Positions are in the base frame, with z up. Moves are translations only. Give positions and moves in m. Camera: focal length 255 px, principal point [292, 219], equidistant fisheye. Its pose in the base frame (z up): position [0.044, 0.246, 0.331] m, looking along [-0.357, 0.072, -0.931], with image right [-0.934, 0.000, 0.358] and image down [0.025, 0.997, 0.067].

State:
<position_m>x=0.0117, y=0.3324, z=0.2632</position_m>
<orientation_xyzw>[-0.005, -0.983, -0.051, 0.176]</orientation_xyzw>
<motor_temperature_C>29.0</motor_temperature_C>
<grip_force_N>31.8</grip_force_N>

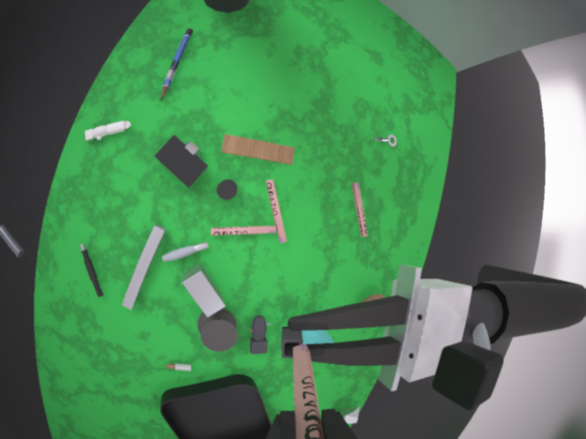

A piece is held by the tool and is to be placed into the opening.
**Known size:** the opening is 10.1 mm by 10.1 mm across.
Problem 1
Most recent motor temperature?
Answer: 29.0 C
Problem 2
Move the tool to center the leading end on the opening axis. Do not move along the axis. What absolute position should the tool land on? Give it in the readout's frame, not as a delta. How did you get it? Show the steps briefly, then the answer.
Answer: Now at x=0.0117, y=0.3324, z=0.2632
Move by x=0.0054, y=-0.0003, z=-0.0020
x: 0.0117 + 0.0054 = 0.0171
y: 0.3324 - 0.0003 = 0.3321
z: 0.2632 - 0.0020 = 0.2612
Final answer: x=0.0171, y=0.3321, z=0.2612
